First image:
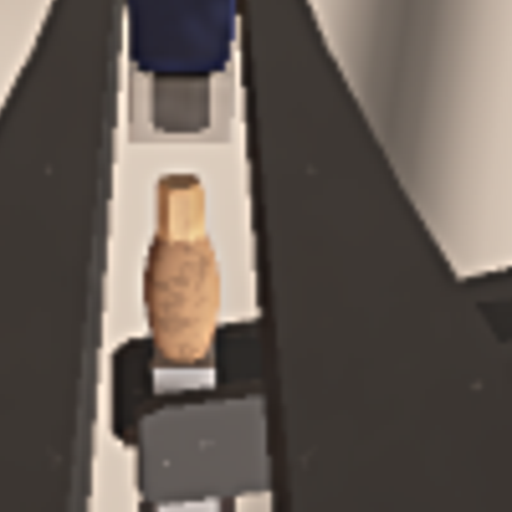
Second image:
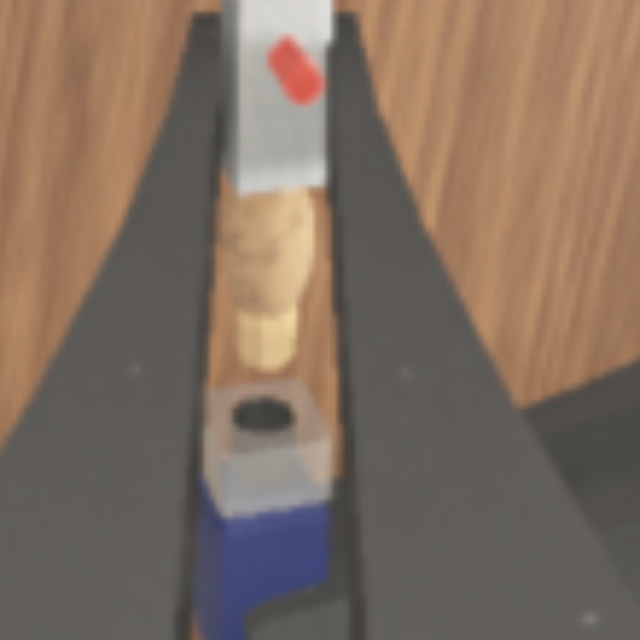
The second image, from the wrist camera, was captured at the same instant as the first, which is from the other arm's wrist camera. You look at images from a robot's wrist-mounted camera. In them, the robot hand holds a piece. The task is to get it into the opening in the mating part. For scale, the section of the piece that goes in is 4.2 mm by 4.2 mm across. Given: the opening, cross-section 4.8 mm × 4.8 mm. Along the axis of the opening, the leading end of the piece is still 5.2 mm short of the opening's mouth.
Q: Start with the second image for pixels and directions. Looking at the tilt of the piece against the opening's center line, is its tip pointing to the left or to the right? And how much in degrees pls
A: left, 0.7 degrees
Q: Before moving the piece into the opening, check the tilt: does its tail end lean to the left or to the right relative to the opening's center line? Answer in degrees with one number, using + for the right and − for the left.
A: 0.7
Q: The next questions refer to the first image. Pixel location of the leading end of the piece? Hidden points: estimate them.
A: (179,180)
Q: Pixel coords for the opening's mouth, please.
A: (180,123)
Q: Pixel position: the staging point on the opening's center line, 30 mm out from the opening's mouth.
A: (180,437)
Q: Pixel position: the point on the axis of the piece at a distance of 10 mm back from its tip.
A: (181,287)
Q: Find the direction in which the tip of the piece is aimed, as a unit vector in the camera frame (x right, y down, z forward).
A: [-0.02, -0.97, -0.23]
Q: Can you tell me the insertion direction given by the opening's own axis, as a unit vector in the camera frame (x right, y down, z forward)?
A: [0.00, -0.97, -0.24]
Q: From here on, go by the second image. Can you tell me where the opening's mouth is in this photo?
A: (262,415)
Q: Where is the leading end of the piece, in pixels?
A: (265,356)
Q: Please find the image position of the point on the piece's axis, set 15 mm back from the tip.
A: (270,183)
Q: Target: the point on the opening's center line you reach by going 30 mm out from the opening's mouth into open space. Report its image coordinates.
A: (267,58)
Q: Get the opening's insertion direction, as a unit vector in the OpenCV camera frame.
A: [-0.01, 0.92, 0.40]
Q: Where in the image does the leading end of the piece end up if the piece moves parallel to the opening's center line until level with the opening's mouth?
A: (264,413)
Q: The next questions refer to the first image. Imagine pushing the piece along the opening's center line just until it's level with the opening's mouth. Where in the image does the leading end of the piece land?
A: (179,124)
